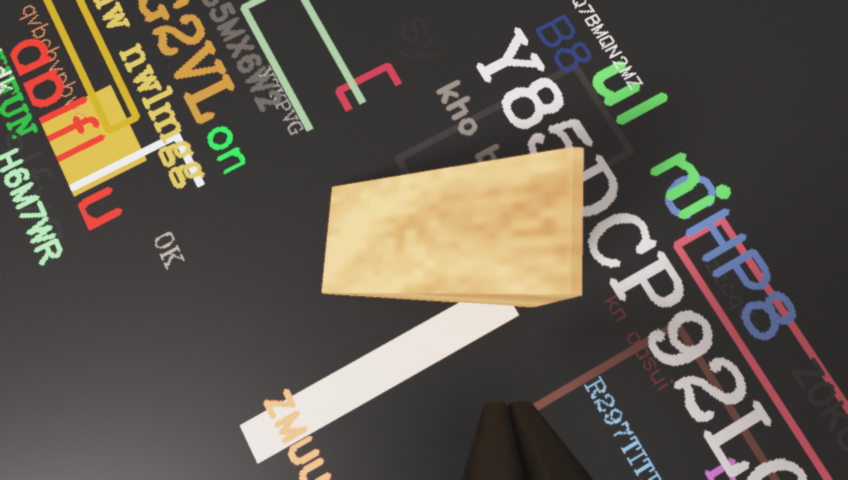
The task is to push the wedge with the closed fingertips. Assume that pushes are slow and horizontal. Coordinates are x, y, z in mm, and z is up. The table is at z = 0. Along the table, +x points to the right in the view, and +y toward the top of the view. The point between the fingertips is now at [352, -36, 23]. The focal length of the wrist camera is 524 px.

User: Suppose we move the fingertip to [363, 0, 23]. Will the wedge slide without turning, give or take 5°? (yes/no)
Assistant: no
